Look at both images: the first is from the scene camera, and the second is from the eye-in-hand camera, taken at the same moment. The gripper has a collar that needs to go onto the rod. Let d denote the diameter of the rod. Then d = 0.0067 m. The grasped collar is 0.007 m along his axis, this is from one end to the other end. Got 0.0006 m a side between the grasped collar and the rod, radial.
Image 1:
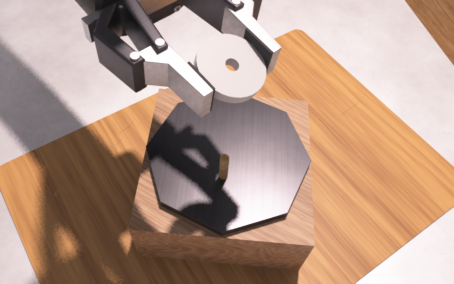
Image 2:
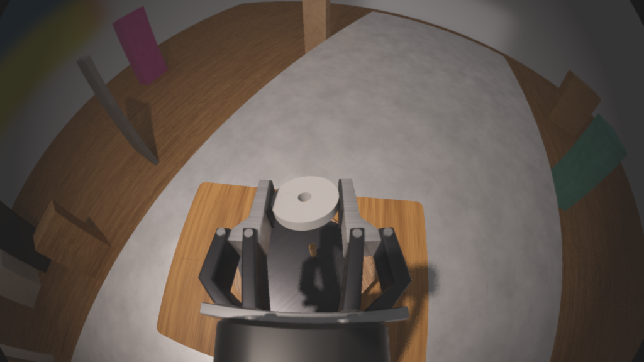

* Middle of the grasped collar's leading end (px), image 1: (228, 71)
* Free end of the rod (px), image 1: (224, 156)
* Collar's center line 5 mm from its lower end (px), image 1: (231, 66)
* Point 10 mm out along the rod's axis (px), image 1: (225, 149)
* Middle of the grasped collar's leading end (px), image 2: (306, 205)
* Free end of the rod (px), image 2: (312, 246)
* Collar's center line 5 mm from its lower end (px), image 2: (304, 198)
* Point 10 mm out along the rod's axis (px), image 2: (311, 242)
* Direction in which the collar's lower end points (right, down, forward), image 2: [0.11, 0.78, 0.62]
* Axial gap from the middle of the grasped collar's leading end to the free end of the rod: 86.0 mm
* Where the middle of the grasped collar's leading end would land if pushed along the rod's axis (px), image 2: (312, 247)
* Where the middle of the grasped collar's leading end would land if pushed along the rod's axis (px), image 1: (222, 155)
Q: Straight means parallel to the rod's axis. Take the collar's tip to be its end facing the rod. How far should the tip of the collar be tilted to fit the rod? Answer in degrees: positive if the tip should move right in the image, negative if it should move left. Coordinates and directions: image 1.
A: +17°
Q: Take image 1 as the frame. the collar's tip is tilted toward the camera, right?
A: no
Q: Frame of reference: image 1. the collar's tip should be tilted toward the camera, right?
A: yes
